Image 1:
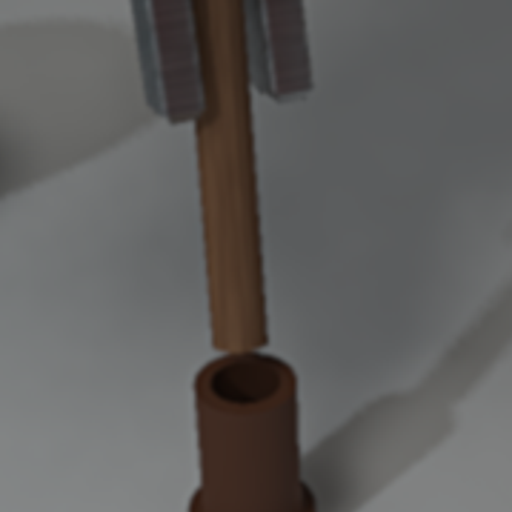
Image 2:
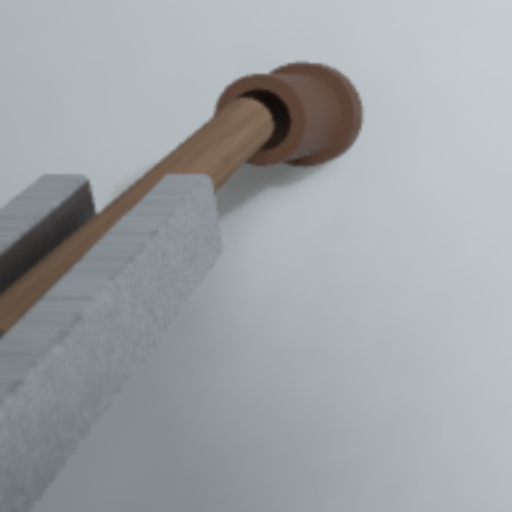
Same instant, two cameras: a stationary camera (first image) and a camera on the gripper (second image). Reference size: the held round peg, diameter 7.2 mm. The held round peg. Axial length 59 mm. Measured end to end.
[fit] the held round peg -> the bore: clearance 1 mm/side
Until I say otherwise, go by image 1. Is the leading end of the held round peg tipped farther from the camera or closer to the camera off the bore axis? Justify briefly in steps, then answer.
If it were straight, the held round peg would be seen about 54° from end-on
It's seen about 72° from end-on
Its tail end leans 72 - 54 = 18° farther from the camera, so its leading end points closer to the camera
=> closer

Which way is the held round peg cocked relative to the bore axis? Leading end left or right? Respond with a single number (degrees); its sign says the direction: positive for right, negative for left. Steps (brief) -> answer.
Leading end at [240, 344]
30 mm back along its center line: [222, 109]
If it were straight, that would be at [229, 137]
The difference has a component of 5.1 px left
At about 8.38 px/mm, that's 5.1 / 8.38 = 0.6 mm
Its tail end leans asin(0.6 / 30) = 1° that way, so its leading end points right
=> 1

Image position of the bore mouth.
[245, 382]

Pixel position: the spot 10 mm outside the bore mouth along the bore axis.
[241, 318]

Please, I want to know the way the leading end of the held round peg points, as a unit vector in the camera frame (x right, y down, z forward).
[0.07, 0.94, 0.35]

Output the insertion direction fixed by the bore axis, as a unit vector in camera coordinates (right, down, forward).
[0.04, 0.78, 0.62]

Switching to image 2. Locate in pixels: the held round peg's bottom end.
[247, 122]

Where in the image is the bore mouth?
[259, 120]

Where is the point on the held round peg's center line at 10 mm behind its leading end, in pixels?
[218, 148]

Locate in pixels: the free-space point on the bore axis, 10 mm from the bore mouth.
[235, 123]

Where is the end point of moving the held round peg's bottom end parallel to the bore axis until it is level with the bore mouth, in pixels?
[262, 120]

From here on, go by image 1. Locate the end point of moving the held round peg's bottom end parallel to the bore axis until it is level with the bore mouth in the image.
[242, 382]
